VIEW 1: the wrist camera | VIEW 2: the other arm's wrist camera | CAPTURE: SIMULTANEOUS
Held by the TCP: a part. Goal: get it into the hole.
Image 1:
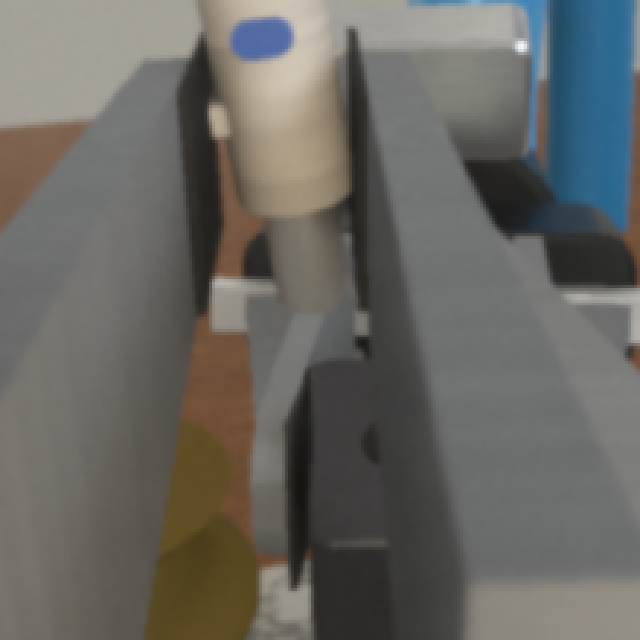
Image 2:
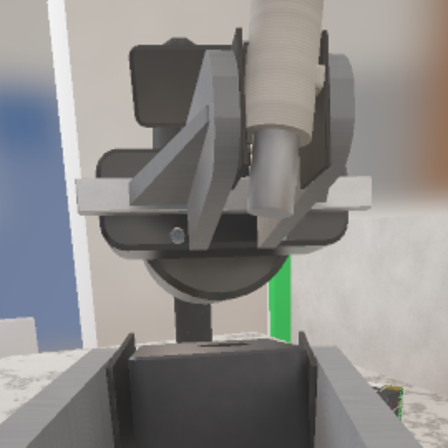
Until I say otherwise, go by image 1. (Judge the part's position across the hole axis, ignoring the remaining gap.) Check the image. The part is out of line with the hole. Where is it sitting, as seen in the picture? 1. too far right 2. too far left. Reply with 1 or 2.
2
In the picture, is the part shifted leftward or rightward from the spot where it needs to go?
It's shifted leftward.
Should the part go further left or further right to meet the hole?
right
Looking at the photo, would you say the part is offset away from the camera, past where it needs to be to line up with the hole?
No
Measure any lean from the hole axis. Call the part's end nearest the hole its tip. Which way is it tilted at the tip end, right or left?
right
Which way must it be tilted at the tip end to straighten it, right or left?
left
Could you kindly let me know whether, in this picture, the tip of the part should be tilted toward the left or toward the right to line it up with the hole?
The tip should be tilted toward the left.
